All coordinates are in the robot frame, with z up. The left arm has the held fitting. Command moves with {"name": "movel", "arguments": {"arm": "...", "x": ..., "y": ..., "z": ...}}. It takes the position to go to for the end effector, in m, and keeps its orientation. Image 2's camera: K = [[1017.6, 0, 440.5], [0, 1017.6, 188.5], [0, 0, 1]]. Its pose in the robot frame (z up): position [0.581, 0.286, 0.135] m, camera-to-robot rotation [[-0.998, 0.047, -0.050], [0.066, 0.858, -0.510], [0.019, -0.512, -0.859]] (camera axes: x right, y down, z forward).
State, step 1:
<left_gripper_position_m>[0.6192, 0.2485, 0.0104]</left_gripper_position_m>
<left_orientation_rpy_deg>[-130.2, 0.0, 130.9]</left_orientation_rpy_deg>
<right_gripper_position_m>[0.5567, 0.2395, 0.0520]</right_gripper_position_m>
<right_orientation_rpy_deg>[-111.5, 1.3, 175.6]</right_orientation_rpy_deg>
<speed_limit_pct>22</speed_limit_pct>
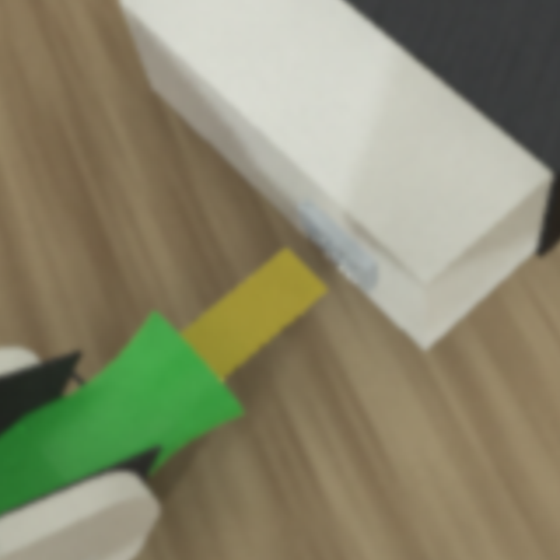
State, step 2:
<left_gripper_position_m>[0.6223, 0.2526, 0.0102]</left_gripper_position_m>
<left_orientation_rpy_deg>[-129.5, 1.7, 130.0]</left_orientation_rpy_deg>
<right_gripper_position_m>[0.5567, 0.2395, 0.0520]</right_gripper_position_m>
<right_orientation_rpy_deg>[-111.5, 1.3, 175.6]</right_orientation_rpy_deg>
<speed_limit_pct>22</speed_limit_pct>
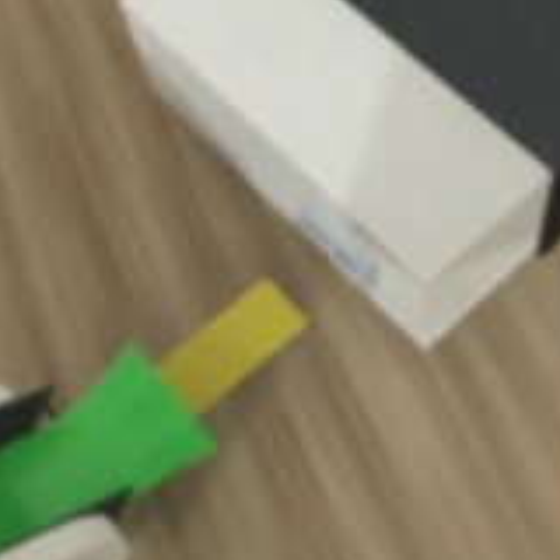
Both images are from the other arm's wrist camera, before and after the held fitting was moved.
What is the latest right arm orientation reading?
[-111.5, 1.3, 175.6]
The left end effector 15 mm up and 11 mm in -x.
{"name": "movel", "arguments": {"arm": "left", "x": 0.6113, "y": 0.2526, "z": 0.0252}}
